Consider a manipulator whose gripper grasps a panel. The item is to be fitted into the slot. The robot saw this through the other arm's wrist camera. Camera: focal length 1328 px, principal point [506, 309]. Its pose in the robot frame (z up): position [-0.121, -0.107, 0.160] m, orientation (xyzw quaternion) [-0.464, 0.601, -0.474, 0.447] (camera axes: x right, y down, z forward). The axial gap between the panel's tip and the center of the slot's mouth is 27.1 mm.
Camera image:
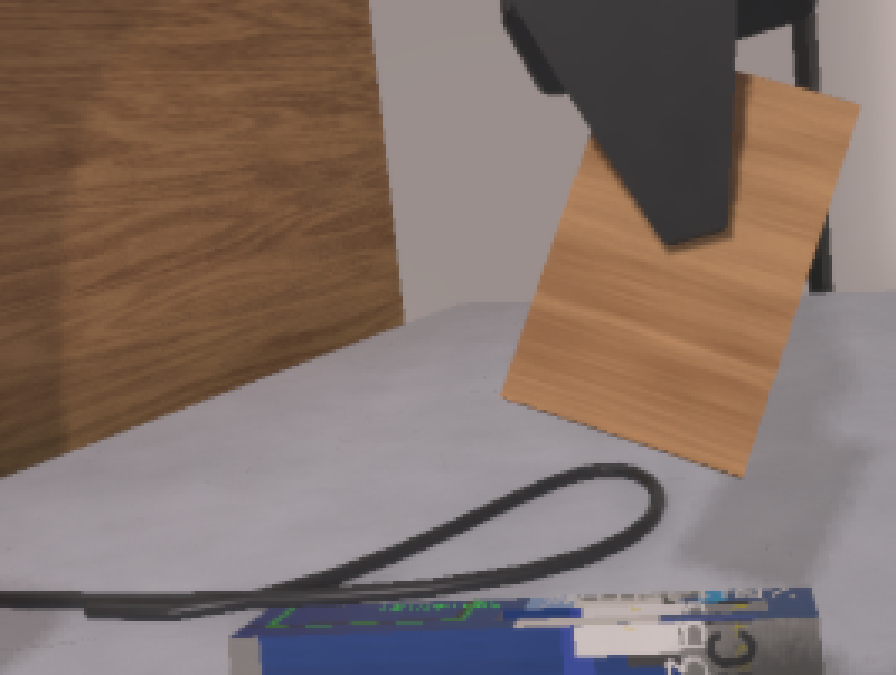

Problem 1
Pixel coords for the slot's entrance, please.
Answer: [630, 610]
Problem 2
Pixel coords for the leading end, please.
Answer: [619, 437]
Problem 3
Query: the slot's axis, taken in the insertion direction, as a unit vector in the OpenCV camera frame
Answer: [0.08, 1.00, 0.01]
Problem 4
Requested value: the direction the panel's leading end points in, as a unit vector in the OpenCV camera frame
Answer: [-0.33, 0.94, -0.13]
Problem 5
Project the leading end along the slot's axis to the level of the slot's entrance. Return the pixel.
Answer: [632, 605]
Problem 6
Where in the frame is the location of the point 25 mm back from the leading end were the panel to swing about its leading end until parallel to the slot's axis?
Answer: [608, 282]
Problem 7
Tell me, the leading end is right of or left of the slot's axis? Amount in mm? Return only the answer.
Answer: 0 mm
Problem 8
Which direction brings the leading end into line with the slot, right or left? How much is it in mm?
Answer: 0 mm
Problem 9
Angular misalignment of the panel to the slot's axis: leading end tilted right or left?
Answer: left
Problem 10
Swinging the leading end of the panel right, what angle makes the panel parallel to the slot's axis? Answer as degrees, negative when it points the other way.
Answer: +23
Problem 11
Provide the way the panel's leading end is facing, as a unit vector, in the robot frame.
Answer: [-0.20, 0.45, -0.87]
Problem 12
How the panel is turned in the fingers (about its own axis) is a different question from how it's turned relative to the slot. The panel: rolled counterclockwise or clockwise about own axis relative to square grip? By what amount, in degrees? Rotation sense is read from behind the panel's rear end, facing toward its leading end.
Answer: 5 degrees clockwise
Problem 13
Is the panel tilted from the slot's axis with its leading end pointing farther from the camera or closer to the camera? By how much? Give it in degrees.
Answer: 10 degrees closer
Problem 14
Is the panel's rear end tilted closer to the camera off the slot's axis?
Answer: no
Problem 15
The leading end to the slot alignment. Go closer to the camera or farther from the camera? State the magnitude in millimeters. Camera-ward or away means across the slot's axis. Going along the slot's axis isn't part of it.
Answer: Hard to tell from this view: probably between 11 mm closer and 1 mm closer. I'd look again from closer, or from another side.
